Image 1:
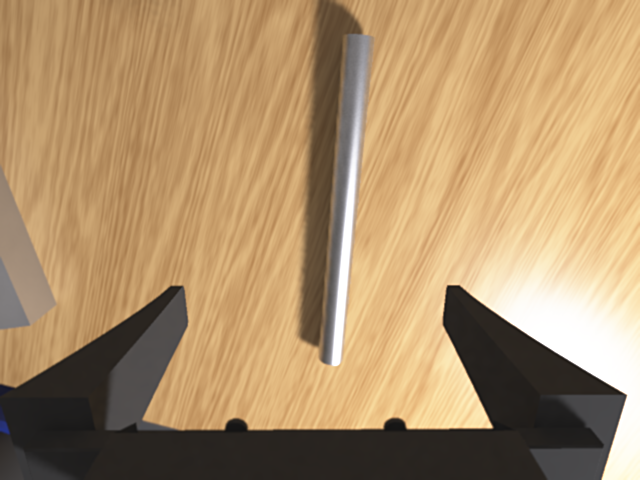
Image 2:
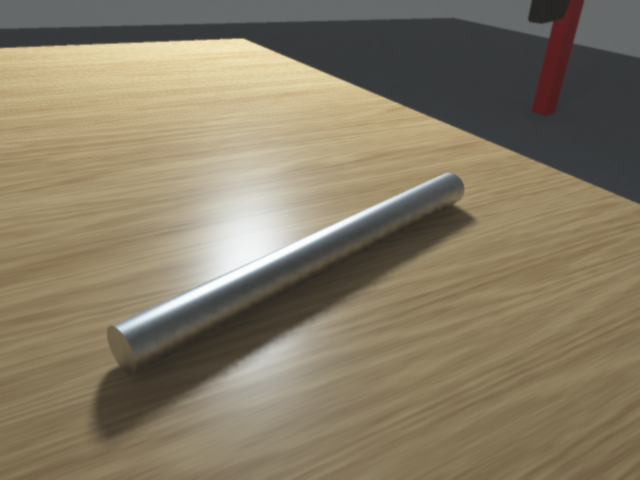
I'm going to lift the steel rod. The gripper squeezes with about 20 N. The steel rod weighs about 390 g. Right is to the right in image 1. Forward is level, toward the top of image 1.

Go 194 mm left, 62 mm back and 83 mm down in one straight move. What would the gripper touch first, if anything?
Nothing
